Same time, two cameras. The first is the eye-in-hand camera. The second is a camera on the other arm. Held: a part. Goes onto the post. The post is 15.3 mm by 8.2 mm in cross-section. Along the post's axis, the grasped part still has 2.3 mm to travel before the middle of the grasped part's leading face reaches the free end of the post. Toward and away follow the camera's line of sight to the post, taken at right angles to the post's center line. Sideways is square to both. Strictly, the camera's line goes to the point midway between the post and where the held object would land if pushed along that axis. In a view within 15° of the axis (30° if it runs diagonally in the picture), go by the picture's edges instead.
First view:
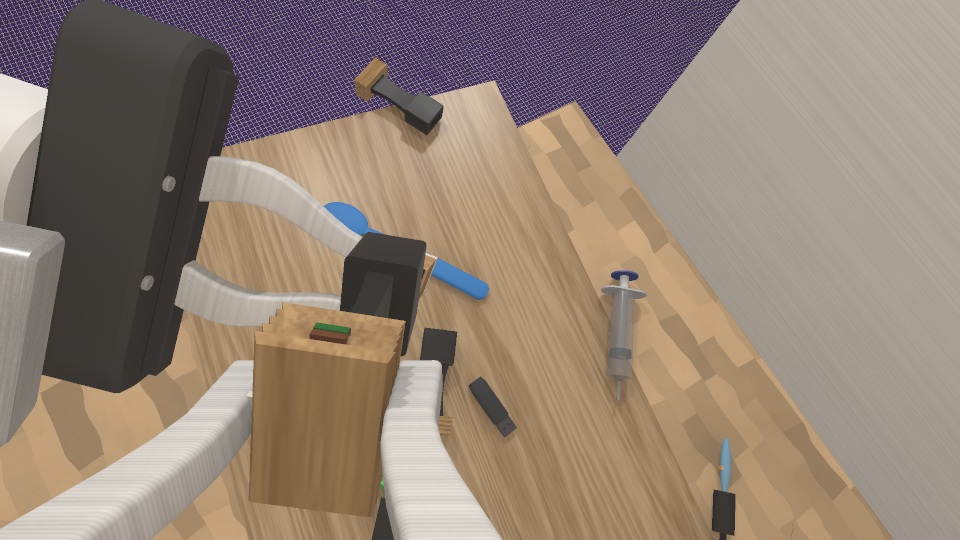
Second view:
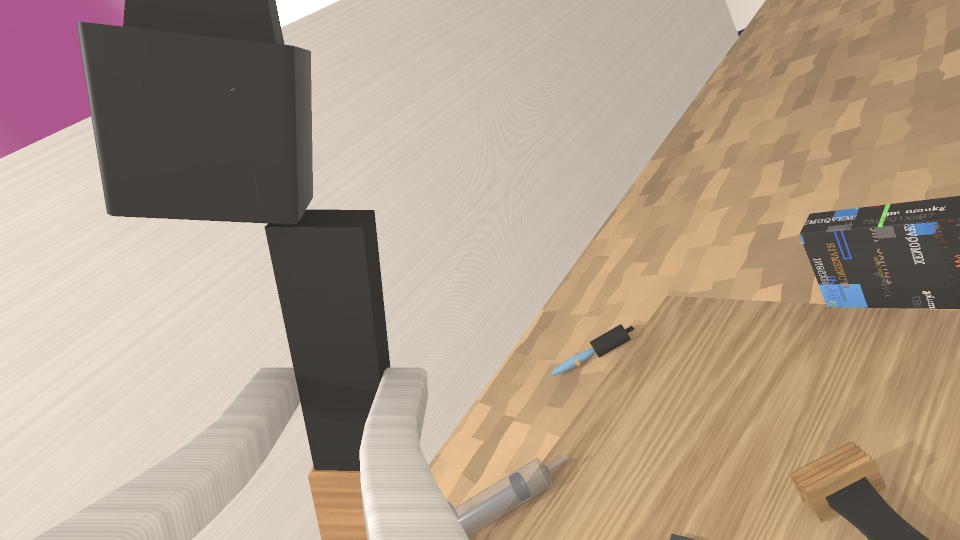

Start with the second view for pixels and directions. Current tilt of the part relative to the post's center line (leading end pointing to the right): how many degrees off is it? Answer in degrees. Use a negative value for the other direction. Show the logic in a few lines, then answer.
Leading end at [222, 205]
20 mm back along its center line: [212, 70]
If it were straight, that would be at [190, 70]
The difference has a component of 20.8 px to the right
At about 7.78 px/mm, that's 20.8 / 7.78 = 2.7 mm
Its rear end leans asin(2.7 / 20) = 8° that way, so its leading end points to the left
So: -8

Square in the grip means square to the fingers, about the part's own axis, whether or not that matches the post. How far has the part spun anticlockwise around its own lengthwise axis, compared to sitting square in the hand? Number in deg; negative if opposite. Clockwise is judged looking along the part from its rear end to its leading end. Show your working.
Across its leading end, its midline runs from [133, 200] to [306, 209]
Square in the fingers, that would run from [128, 204] to [307, 206]
So it's rolled about 10° clockwise
So: -10

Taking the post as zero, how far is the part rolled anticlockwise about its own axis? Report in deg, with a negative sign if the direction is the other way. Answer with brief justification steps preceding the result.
Across its leading end, its midline runs from [133, 200] to [306, 209]
Matched to the post, that would run from [143, 197] to [302, 213]
So it's rolled about 11° anticlockwise
So: 11

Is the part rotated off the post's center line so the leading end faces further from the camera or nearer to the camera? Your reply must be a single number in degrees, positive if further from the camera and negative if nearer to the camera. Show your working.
If it were straight, the part would be seen about 74° from end-on
It's seen about 76° from end-on
Its rear end leans 76 - 74 = 2° further from the camera, so its leading end points nearer to the camera
So: -2

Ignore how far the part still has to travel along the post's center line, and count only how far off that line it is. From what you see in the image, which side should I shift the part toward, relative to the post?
The right

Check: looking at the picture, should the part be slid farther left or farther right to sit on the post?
Farther right
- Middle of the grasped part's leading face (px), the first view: [391, 276]
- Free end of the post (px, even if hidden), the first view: [378, 320]
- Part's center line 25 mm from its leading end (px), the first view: [375, 309]
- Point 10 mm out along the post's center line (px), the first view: [370, 330]
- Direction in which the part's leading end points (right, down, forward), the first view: [-0.01, -0.32, 0.95]
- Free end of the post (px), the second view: [321, 218]
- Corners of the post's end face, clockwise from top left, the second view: [264, 226], [284, 209], [374, 209], [362, 227]
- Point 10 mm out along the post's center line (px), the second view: [312, 156]
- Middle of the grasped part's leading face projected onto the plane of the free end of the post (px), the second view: [226, 218]
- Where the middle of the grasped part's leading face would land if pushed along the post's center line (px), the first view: [393, 274]
